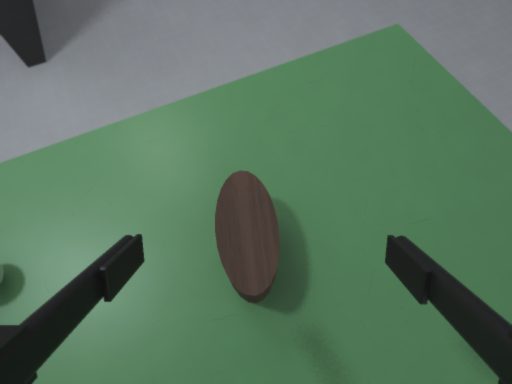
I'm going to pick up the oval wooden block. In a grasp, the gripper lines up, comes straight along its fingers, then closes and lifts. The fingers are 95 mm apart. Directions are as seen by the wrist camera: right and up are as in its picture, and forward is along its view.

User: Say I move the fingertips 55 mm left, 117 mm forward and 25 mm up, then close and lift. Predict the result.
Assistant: A finger hits the oval wooden block on the way in.

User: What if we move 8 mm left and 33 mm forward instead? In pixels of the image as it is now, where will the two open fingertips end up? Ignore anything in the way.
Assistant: (151, 236) and (341, 236)

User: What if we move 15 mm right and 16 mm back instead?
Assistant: (171, 256) and (451, 257)

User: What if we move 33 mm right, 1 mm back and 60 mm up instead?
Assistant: (225, 94) and (471, 93)
